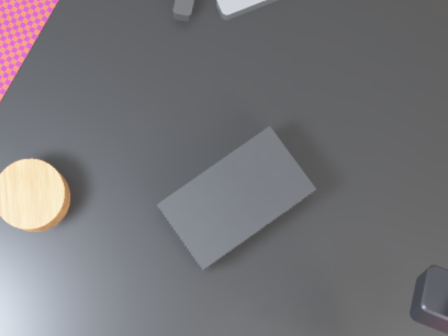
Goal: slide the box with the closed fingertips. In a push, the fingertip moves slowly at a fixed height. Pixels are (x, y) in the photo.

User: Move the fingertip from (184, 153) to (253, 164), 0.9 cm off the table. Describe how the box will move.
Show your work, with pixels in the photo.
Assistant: In the photo, it goes mostly right.
The center of mass is at (235, 198).
The push's line passes above the center of mass.
Pushing right, above the center of mass, turns it clockwise.
Answer: It slides, and turns clockwise by about 25° (seen from above).
